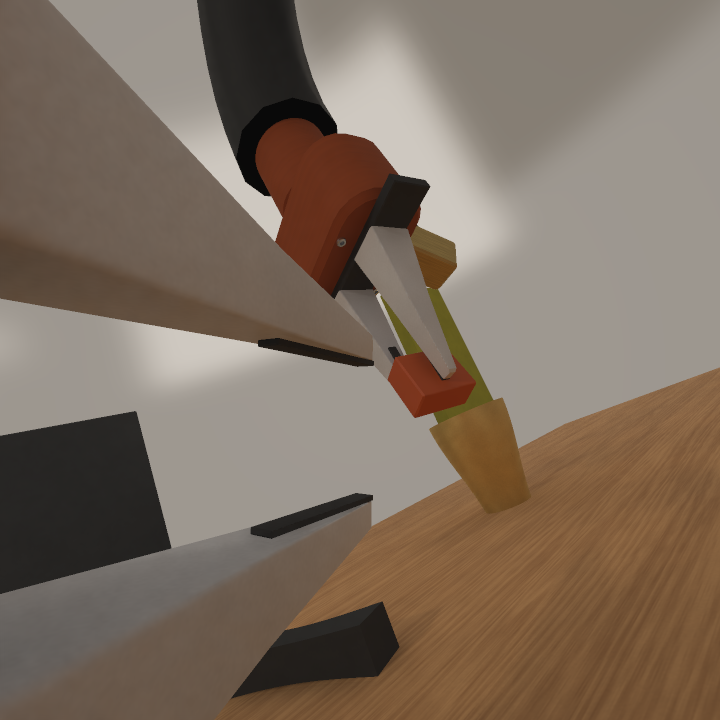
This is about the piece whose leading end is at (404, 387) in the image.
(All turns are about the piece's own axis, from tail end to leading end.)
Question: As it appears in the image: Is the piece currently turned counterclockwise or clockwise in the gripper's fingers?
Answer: Counterclockwise
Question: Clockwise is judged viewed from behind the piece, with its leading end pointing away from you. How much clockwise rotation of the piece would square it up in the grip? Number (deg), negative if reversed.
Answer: -11
